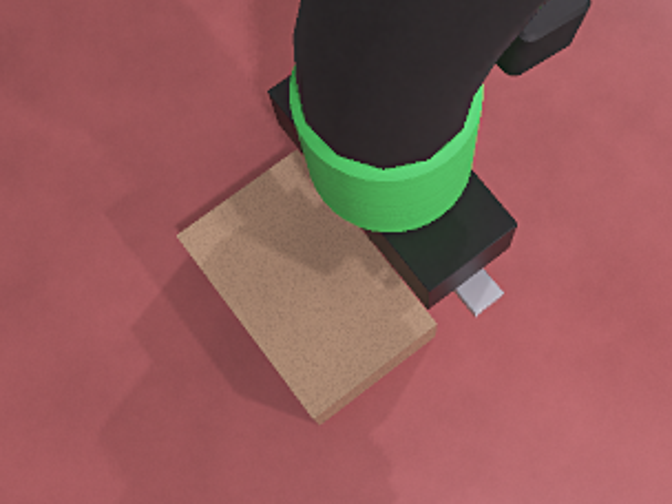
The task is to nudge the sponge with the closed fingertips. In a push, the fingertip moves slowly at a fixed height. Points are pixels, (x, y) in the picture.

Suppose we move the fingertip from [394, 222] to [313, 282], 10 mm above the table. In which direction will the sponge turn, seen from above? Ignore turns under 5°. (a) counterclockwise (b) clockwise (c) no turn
c
